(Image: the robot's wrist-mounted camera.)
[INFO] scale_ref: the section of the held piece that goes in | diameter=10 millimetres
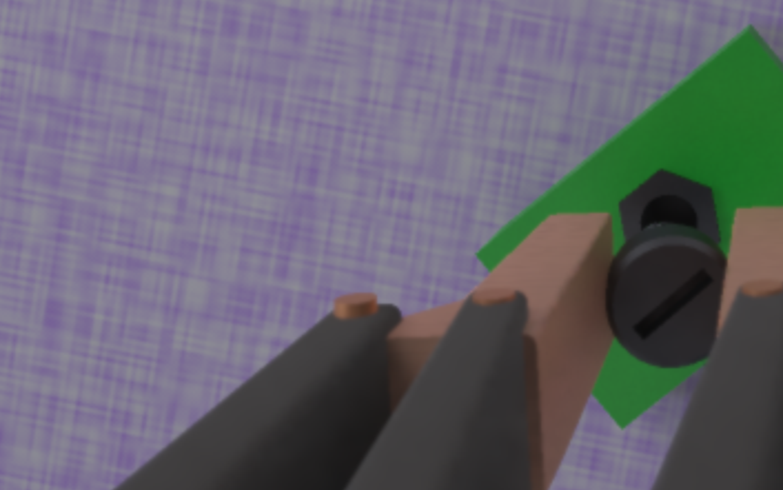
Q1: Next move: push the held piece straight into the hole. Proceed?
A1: Not yet. Swing the held piece's tail end 8° left, pivoting on its leading end. Shift the held piece 1.7 mm up in the image. Then slide it straight in.
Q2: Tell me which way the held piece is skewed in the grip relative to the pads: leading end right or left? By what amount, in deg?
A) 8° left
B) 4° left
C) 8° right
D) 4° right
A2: A
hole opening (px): x=669, y=223
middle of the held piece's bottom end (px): x=662, y=249
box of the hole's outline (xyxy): [640, 194, 697, 251]
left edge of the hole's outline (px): x=640, y=222
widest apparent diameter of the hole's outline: 58 px
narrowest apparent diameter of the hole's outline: 56 px
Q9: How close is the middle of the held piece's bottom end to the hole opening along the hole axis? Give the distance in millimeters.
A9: Unclear from nearly end-on: about 2 to 25 mm. A look from the side would help.
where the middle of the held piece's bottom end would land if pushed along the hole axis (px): x=669, y=232
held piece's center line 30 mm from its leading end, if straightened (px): x=643, y=300
